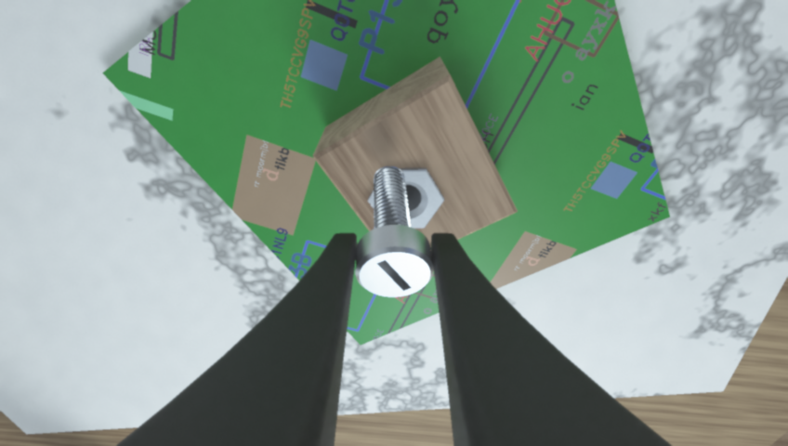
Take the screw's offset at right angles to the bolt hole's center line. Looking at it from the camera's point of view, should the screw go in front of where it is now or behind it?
behind
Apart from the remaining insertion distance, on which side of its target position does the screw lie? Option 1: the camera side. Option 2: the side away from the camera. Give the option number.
1
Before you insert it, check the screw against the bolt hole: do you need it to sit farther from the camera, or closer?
Farther
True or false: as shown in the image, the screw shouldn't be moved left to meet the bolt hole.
True
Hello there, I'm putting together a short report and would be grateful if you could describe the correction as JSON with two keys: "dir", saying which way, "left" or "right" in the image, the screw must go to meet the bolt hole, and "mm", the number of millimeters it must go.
{"dir": "right", "mm": 5}
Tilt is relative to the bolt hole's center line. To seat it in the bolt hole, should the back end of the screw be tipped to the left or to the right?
left
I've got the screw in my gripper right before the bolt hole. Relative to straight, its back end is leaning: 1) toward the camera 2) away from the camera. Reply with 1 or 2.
2
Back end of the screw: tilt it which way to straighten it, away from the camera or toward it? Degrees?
Toward the camera, 12°
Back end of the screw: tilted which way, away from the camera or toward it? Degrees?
Away from the camera, 12°
